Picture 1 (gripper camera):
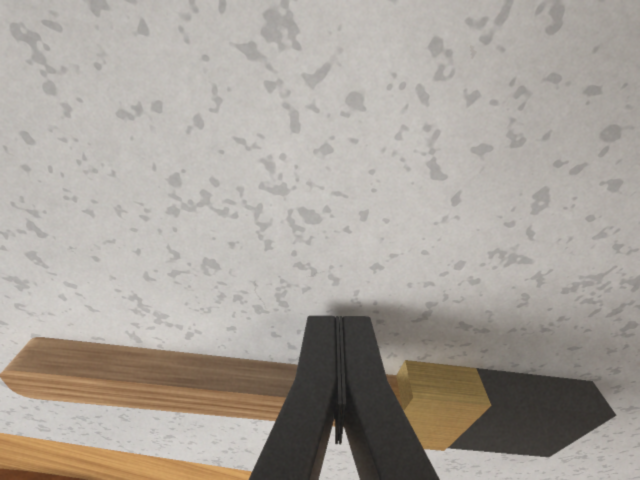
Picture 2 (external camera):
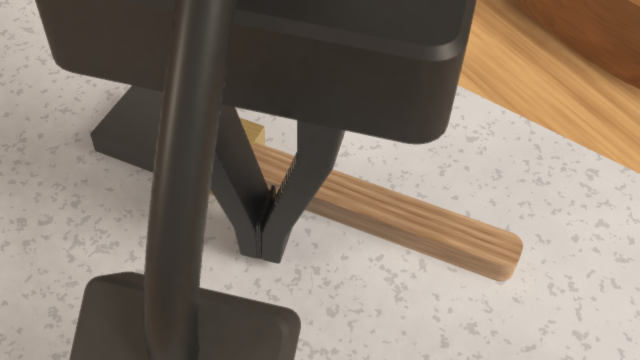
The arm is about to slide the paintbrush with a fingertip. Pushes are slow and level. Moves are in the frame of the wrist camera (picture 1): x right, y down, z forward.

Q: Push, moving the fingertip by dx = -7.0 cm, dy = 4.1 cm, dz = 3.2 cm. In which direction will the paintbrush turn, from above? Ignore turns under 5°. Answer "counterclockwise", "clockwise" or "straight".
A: counterclockwise

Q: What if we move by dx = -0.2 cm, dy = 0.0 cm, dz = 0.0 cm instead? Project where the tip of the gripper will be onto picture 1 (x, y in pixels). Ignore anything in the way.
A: [330, 339]
